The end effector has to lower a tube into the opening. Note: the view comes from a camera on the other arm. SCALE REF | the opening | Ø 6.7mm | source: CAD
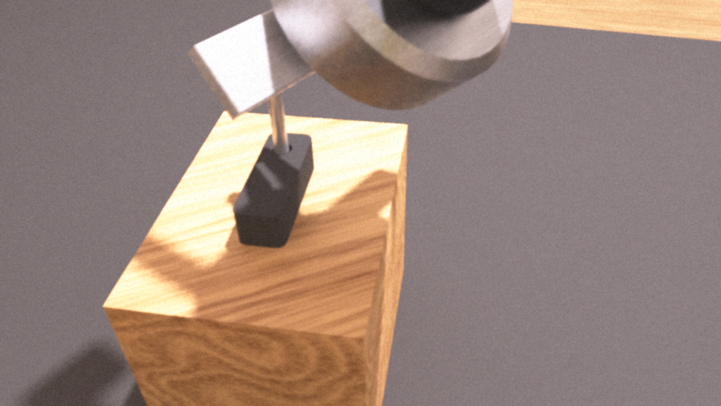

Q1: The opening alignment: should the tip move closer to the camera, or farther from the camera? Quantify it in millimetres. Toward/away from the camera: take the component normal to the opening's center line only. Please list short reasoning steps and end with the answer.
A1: Tip at (281, 150), opening at (284, 148)
Gap along the axis ≈ 0.2 mm
Pushed straight in, it lands at (281, 150)
Its miss has a component of 2.0 px closer to the camera
Scale that way ≈ 1.27 px/mm
Offset = 2.0 / 1.27 = 1.6 mm
=> 1.6 mm farther

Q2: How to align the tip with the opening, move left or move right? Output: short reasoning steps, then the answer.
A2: Tip at (281, 150), opening at (284, 148)
Gap along the axis ≈ 0.2 mm
Pushed straight in, it lands at (281, 150)
Its miss has a component of 2.9 px left
Scale that way ≈ 2.22 px/mm
Offset = 2.9 / 2.22 = 1.3 mm
=> right

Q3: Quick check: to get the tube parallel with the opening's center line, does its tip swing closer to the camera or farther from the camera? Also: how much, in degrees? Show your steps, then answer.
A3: If it were straight, the tube would be seen about 55° from end-on
It's seen about 55° from end-on
Its back end leans 55 - 55 = 0°
=> 0°
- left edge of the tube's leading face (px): (274, 151)
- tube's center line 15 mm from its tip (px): (278, 122)
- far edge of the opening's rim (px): (284, 143)
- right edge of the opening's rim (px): (291, 147)
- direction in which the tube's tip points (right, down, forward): [0.03, 0.76, 0.65]
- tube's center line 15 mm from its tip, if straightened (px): (278, 122)
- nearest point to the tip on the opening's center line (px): (284, 147)
